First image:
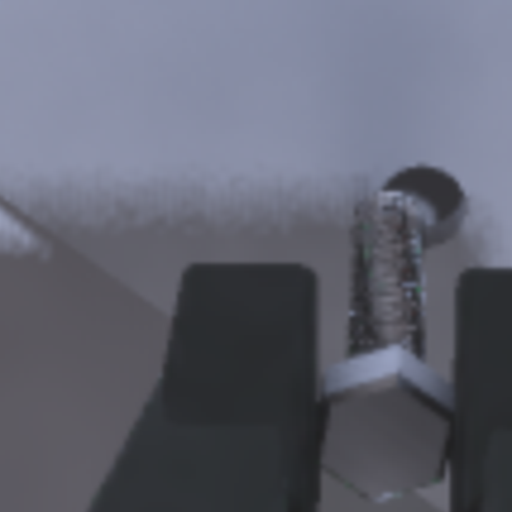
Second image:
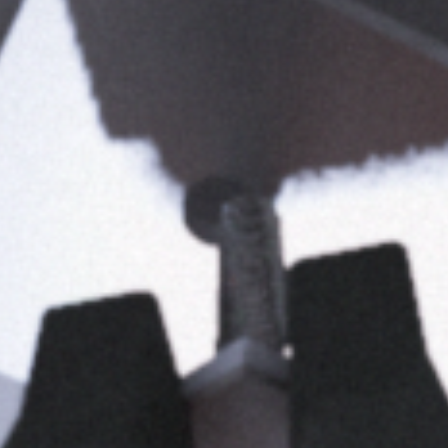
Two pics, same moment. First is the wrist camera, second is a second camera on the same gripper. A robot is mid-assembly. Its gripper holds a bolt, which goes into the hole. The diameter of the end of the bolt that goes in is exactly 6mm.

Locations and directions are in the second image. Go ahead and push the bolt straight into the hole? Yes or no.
No. Move the bolt 3 mm left and 1 mm to the far side. Then guide it straight in.
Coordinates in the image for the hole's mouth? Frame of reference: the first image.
(421,207)
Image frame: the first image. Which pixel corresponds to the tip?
(387,220)
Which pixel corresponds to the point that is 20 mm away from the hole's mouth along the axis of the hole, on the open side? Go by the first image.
(427,313)
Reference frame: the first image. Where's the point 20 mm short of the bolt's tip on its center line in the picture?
(386,337)
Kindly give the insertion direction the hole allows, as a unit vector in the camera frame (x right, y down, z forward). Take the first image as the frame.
[-0.03, -0.49, 0.87]
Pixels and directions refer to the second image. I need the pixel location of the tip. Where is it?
(251,223)
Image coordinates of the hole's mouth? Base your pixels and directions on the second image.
(220,212)
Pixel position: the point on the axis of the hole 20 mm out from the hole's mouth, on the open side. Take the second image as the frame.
(214,323)
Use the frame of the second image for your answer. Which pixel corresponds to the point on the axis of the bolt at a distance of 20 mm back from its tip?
(249,331)
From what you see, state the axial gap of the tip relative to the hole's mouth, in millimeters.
3
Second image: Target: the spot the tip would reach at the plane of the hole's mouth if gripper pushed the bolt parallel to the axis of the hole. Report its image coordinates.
(251,208)
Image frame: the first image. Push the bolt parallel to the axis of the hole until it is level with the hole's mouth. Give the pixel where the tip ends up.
(387,205)
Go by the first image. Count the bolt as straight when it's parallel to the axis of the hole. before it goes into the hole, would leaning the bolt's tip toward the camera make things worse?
yes
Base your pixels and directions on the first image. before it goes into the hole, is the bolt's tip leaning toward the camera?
yes
